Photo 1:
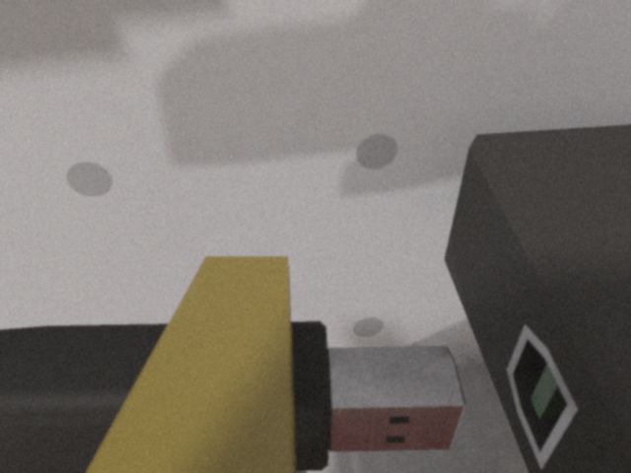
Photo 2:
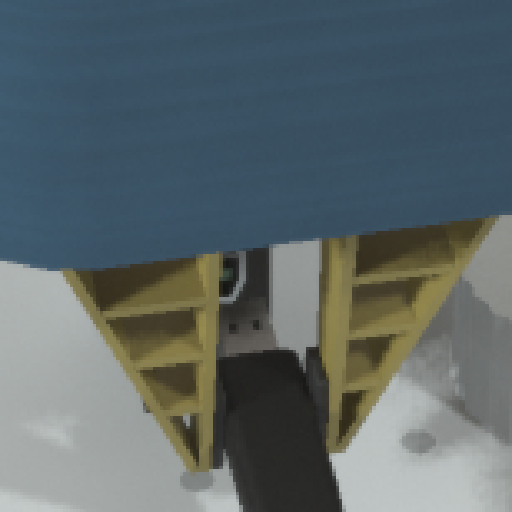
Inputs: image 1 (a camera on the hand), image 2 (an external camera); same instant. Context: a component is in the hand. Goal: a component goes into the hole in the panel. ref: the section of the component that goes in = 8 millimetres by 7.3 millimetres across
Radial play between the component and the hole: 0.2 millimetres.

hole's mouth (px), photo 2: [211, 279]
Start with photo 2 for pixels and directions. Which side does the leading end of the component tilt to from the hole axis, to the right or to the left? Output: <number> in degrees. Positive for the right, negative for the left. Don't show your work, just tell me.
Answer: 1
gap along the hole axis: 7.0 mm
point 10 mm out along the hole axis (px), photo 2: [225, 321]
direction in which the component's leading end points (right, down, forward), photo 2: [-0.21, -0.67, 0.71]
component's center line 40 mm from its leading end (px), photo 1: [34, 401]
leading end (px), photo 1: [451, 393]
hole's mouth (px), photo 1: [535, 391]
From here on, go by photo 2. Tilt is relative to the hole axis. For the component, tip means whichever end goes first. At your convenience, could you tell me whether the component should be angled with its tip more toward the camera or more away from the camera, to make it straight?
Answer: Away
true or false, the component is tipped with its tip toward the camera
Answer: true
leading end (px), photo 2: [236, 316]
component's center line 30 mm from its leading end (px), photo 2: [279, 463]
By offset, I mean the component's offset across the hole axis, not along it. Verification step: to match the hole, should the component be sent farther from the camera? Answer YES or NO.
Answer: NO
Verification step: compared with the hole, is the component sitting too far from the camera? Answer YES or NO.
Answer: YES
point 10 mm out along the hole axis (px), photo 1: [429, 402]
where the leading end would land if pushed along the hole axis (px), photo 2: [227, 287]
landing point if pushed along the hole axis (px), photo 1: [520, 386]
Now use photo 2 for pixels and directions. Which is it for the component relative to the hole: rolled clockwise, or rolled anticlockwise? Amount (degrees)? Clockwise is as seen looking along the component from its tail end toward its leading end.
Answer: 0°
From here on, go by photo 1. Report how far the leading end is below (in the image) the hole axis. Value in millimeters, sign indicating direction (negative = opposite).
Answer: -0.6
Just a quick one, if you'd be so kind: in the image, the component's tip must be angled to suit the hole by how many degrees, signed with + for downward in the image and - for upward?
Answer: -5°
